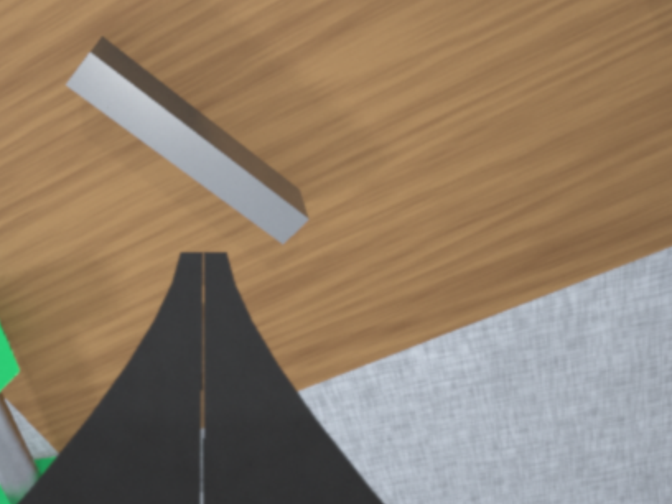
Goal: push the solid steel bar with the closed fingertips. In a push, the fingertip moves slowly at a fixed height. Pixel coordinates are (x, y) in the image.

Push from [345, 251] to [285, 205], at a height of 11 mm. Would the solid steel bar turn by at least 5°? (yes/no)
no
